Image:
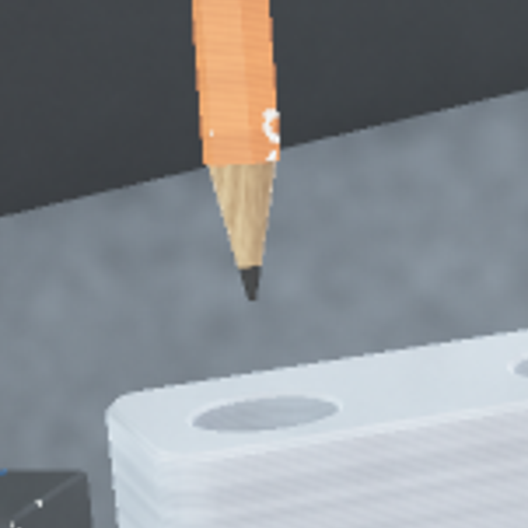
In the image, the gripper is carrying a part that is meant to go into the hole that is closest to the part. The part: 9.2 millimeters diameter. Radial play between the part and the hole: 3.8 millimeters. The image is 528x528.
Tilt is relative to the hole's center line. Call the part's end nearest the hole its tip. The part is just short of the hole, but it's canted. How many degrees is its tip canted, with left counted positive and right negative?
+1.6°

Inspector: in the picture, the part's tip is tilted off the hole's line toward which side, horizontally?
Left

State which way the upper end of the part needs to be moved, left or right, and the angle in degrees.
Left, 1.6 degrees

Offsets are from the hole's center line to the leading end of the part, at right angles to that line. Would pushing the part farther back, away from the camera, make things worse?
Yes

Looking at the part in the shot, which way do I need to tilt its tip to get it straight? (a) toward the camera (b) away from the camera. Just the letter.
b
